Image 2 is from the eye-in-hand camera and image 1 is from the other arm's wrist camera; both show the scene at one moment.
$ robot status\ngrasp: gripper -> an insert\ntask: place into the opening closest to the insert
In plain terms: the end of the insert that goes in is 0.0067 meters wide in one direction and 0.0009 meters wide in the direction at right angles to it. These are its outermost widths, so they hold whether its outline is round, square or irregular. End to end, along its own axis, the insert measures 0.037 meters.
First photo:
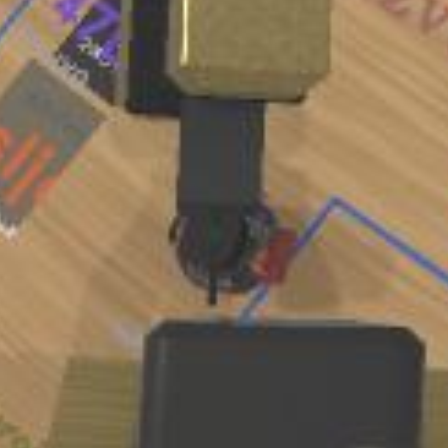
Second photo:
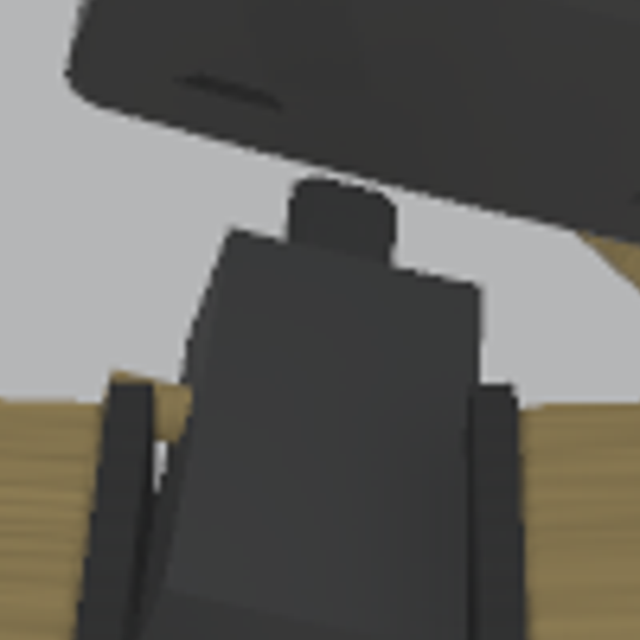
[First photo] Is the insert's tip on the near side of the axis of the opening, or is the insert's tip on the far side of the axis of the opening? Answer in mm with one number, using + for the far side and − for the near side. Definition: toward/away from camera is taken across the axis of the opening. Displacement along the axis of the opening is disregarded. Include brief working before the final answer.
The first photo: tip at [211, 305], opening at [250, 317]
The second photo: tip at [347, 188], opening at [233, 91]
Let g be the gap along the axis, d the offset away from the first photo's camera, and s the offset to the right in the first photo
s ≈ -4.4 mm
In the first photo it looks 1.2 mm out along the axis: 1.0 g + 0.01 d = 1.2
In the second photo it looks 7.5 mm across the axis (right is positive): -0.98 d + 0.19 s = 7.5
Solving: g = 1.3 mm, d = -8.5 mm
Answer: -8.5
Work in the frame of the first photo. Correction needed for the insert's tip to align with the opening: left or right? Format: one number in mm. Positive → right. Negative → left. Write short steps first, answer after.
Tip at [211, 305], opening at [250, 317]
Gap along the axis ≈ 1.3 mm
Pushed straight in, it lands at [210, 316]
Its miss has a component of 39.1 px left
Scale that way ≈ 8.94 px/mm
Offset = 39.1 / 8.94 = 4.4 mm
Answer: +4.4
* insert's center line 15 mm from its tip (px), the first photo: [219, 173]
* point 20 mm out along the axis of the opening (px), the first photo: [258, 150]
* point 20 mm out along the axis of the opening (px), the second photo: [205, 329]
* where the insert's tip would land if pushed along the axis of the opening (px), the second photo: [348, 174]
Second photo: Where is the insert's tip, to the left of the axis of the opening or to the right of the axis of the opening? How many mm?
7.2 mm right
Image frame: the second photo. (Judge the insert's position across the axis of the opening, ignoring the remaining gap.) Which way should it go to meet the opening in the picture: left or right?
Left
